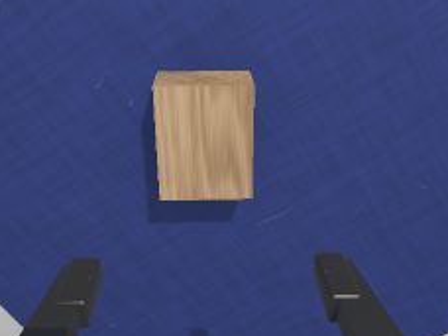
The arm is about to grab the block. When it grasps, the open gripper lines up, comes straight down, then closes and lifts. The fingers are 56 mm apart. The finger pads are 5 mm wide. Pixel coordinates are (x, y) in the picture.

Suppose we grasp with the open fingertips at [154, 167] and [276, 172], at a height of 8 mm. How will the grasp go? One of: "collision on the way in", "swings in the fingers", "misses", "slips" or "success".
success
